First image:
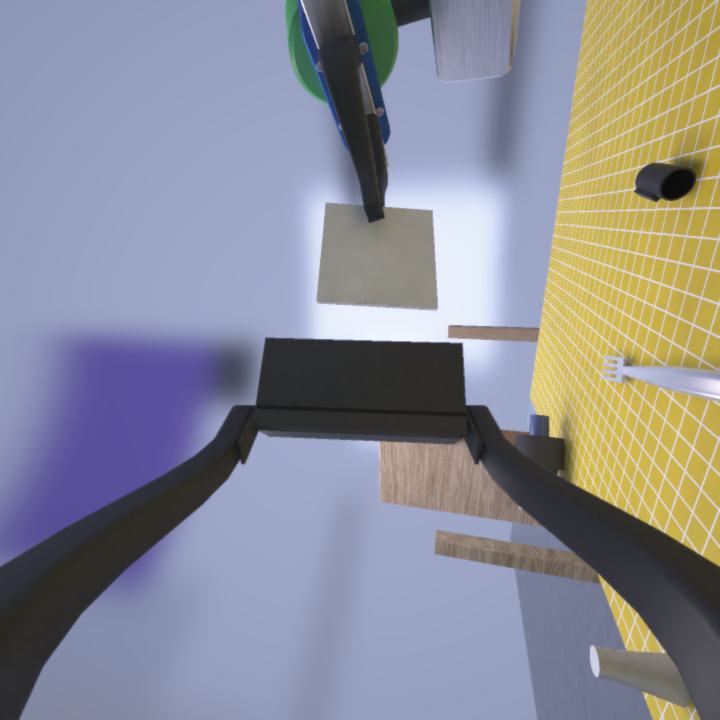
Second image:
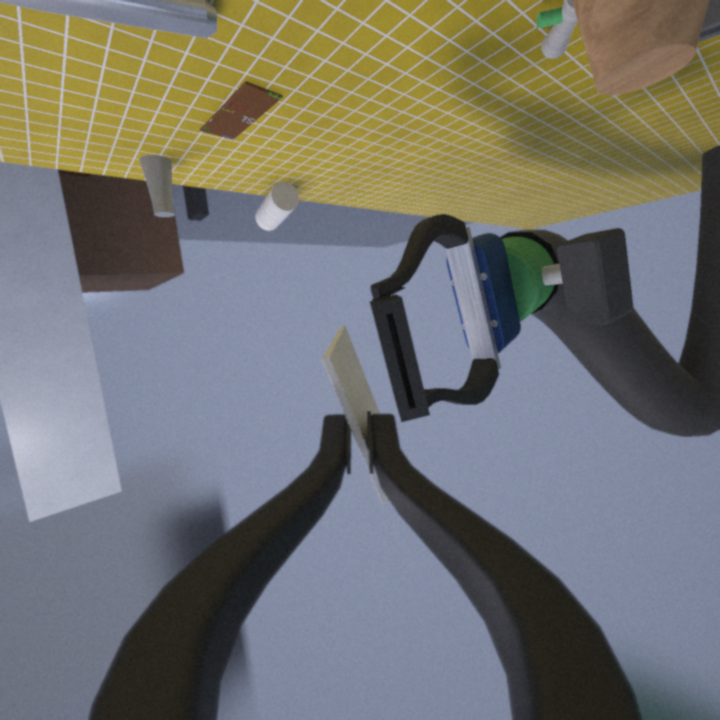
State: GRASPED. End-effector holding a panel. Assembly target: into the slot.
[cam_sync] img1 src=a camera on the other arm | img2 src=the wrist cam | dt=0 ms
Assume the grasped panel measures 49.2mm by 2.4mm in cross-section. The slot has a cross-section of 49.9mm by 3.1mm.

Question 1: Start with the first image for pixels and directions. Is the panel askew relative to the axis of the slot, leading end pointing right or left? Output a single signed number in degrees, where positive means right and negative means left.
0.8
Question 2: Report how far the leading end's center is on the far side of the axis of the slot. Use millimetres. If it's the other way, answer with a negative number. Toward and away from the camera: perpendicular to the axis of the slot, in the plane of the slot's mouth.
18.9
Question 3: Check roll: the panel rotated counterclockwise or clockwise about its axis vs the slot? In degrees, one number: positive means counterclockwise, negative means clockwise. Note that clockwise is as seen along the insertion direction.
6.0
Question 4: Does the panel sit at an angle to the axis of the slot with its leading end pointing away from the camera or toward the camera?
toward
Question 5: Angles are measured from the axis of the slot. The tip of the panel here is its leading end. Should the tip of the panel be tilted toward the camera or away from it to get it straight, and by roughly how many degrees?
Away from the camera, 3.4°
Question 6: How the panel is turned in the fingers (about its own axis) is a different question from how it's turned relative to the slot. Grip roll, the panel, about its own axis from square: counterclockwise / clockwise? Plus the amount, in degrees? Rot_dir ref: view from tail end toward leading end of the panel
20.1° counterclockwise
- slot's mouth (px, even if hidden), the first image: [363, 349]
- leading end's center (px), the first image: [377, 305]
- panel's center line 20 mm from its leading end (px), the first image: [378, 265]
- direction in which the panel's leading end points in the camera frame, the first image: [-0.03, 0.92, -0.39]
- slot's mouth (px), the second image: [401, 362]
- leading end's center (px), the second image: [363, 379]
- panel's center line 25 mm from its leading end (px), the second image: [361, 400]
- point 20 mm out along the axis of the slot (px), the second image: [407, 372]
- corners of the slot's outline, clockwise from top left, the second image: [386, 314], [392, 312], [416, 407], [410, 408]
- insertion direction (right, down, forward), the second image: [-0.01, -0.22, 0.97]
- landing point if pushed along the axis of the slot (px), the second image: [362, 364]
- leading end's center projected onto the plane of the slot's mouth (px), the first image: [375, 367]
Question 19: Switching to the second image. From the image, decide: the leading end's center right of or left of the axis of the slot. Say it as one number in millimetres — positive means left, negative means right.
19.4
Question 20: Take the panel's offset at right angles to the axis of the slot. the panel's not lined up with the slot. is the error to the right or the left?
to the left
